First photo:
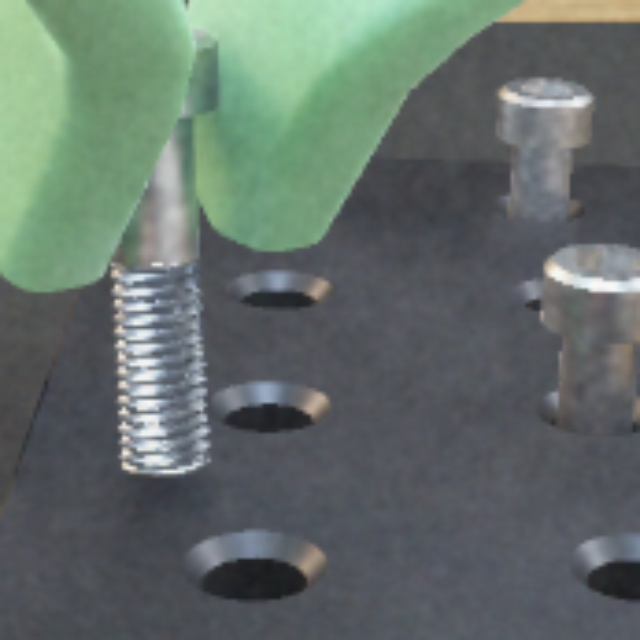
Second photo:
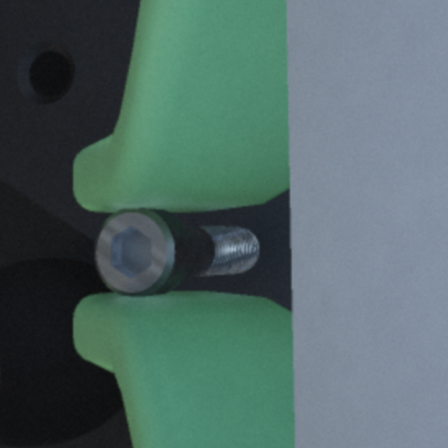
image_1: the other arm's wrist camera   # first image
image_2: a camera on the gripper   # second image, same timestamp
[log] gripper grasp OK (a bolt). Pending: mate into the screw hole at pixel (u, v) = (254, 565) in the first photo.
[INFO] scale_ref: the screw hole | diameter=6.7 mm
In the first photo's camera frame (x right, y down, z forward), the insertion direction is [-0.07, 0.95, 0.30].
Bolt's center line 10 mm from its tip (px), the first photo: (158, 321)
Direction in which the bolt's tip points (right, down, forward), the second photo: [0.40, 0.06, 0.92]

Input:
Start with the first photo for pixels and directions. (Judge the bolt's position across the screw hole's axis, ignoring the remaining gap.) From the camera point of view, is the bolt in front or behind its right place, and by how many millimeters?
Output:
Behind, 11.6 mm

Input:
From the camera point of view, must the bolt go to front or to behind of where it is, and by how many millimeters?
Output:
To front, 11.6 mm
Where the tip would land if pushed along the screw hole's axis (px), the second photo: (242, 250)
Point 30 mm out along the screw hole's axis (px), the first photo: (264, 107)

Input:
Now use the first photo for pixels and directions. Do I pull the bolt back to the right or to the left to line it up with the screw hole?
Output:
right
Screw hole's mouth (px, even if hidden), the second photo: (340, 252)
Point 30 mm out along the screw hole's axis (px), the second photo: (289, 254)

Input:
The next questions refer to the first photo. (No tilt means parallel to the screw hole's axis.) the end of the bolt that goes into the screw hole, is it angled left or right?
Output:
right
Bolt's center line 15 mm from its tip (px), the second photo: (190, 251)
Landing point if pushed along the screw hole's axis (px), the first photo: (165, 485)
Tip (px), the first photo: (165, 463)

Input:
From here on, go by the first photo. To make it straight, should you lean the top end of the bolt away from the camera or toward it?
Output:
toward

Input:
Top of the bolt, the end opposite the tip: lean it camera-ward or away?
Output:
Camera-ward
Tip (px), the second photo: (239, 250)
